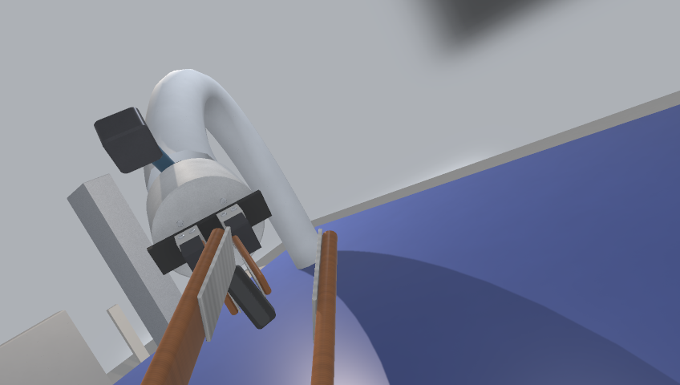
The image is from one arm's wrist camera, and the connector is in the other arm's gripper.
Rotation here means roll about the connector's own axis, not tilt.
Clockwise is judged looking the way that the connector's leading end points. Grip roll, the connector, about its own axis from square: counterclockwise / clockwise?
clockwise
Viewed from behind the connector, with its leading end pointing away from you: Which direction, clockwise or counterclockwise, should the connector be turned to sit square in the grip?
counterclockwise
